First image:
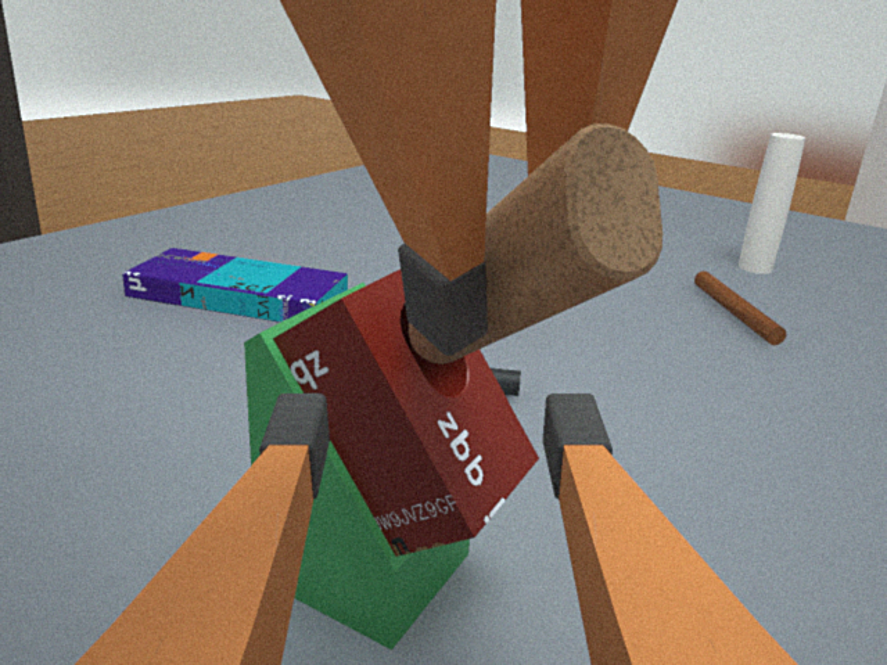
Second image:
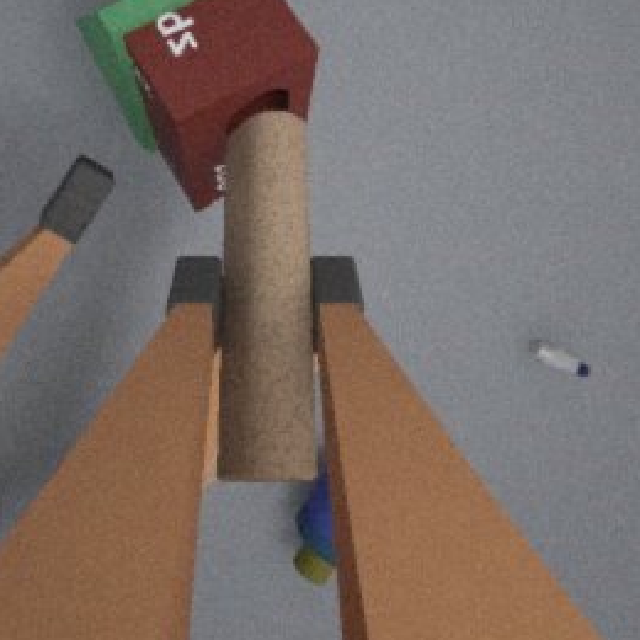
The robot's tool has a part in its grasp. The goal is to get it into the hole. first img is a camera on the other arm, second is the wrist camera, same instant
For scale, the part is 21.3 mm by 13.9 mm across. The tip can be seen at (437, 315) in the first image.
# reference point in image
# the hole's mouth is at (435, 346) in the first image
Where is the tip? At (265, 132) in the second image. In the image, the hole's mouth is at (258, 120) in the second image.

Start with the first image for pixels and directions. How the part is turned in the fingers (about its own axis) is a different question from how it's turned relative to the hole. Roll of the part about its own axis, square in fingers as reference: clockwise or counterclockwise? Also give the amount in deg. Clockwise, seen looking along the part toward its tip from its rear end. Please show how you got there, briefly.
Across its tip, its midline runs from (436, 273) to (439, 359)
Square in the fingers, that would run from (414, 278) to (460, 353)
So it's rolled about 32° clockwise
Answer: Clockwise, 32°
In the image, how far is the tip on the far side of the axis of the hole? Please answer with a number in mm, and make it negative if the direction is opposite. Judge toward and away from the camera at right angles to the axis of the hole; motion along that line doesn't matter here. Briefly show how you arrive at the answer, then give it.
The first image: tip at (437, 315), hole at (435, 346)
The second image: tip at (265, 132), hole at (258, 120)
Let g be the gap along the axis, d the offset away from the first image's camera, and s the offset downward in the first image
s ≈ -5.9 mm
In the first image it looks 3.2 mm out along the axis: 0.79 g + 0.61 d + 0.01 s = 3.2
In the second image it looks -0.1 mm across the axis (right is positive): 0.94 d - 0.34 s = -0.1
Solving: g = 5.9 mm, d = -2.2 mm
Answer: -2.2
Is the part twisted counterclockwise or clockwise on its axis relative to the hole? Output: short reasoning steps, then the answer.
Across its tip, its midline runs from (436, 273) to (439, 359)
Matched to the hole, that would run from (414, 278) to (460, 353)
So it's rolled about 32° clockwise
Answer: Clockwise
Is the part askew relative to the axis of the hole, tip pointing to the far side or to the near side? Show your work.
If it were straight, the part would be seen about 54° from end-on
It's seen about 23° from end-on
Its rear end leans 54 - 23 = 31° to the near side, so its tip points to the far side
Answer: Far side
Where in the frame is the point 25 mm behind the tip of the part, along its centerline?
(480, 287)
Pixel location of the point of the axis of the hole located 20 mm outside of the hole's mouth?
(504, 314)
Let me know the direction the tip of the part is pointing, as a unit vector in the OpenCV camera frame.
[-0.32, 0.20, 0.93]
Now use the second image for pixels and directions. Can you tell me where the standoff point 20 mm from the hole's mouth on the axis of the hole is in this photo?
(303, 189)
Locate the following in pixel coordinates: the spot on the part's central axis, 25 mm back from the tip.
(265, 236)
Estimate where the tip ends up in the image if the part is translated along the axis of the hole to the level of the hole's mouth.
(252, 112)
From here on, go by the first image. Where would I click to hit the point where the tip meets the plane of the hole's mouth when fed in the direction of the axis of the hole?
(418, 325)
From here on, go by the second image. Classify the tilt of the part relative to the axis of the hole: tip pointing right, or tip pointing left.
Right
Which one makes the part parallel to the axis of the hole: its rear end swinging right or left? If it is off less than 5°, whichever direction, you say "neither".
Right
